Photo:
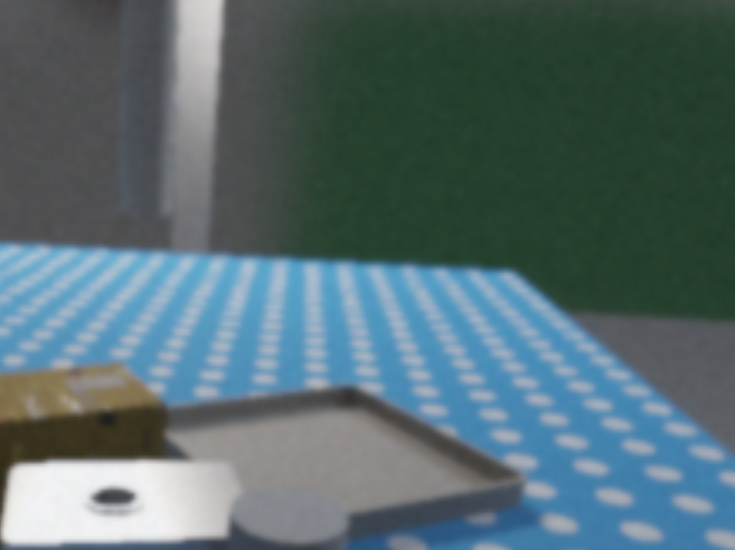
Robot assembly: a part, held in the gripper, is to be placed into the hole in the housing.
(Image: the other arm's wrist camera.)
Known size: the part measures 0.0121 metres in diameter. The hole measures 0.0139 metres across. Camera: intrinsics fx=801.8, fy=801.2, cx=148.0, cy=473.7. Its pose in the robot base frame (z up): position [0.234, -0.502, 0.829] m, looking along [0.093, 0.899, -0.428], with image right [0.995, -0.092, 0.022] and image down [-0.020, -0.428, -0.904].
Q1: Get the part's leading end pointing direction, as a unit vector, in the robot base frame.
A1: [0.01, 0.12, -0.99]
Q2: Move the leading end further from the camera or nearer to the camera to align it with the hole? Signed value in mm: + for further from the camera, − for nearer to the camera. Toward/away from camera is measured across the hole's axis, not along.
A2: -0.3
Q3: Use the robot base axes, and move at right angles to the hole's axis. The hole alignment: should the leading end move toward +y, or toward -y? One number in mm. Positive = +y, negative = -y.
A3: +0.2
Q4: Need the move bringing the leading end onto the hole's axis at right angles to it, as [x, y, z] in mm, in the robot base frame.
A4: [-7.6, 0.2, 0.0]
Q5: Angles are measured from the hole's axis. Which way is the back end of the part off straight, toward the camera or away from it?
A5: Toward the camera, by 7°.
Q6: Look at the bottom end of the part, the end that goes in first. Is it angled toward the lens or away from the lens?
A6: away
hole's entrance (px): (113, 496)
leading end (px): (145, 210)
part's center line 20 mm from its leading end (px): (148, 121)
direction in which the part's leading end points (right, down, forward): [-0.03, 0.84, 0.54]
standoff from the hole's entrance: 77.2 mm
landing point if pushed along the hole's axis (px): (140, 496)
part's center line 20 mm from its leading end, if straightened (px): (147, 120)
